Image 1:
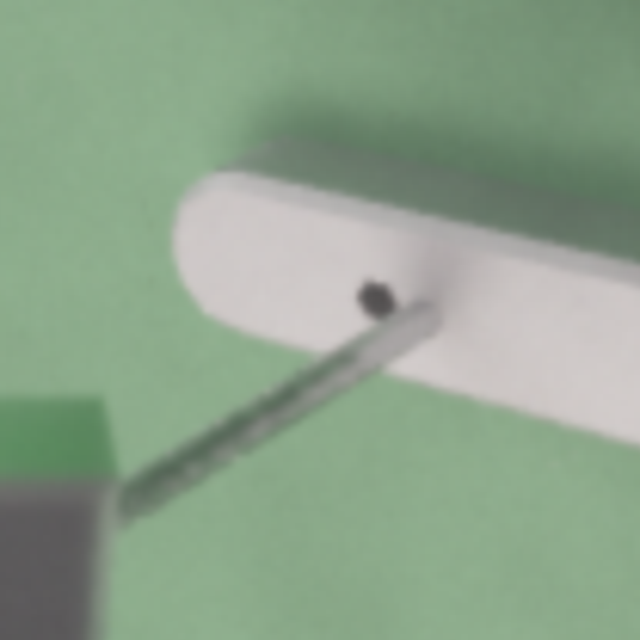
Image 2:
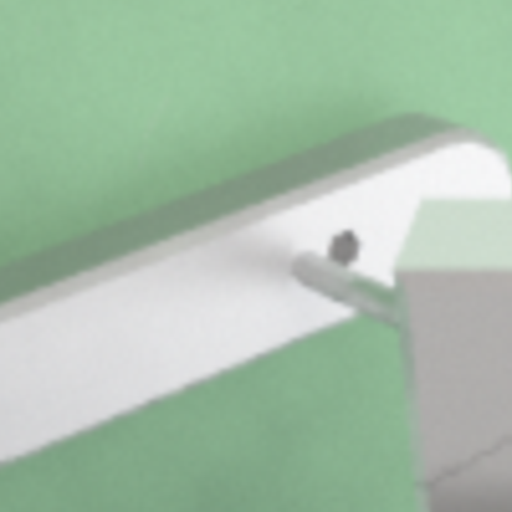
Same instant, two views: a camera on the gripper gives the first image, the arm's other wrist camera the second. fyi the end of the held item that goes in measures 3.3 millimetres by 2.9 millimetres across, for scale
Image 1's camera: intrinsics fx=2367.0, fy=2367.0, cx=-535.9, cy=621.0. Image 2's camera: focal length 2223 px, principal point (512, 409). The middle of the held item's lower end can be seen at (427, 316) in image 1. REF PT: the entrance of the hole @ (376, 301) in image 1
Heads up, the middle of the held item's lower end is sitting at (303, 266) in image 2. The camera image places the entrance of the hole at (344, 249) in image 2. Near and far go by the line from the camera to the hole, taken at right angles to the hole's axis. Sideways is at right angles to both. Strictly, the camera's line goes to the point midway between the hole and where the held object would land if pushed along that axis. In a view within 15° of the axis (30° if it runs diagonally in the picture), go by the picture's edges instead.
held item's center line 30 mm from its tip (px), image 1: (170, 475)
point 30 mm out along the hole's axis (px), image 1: (127, 458)
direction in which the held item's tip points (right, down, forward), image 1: [0.79, -0.43, 0.44]
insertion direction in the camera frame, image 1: [0.78, -0.44, 0.45]
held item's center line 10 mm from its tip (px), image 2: (362, 293)
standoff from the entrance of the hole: 0.2 mm
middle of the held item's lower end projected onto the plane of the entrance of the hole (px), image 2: (302, 266)
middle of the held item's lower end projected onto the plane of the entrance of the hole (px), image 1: (428, 315)
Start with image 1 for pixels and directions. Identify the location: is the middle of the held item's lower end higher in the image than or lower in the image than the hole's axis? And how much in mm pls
lower, 3.0 mm
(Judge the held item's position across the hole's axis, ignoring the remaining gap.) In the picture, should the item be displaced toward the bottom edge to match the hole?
No
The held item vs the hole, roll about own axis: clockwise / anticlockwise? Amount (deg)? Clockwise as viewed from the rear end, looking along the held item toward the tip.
Unclear from this view: somewhere between 30° clockwise and 4° anticlockwise. I'd look again from closer, or from another side.
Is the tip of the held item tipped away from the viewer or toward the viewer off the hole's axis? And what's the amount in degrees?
toward, 1°
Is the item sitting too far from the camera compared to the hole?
No
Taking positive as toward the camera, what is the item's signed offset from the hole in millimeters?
+3.3 mm
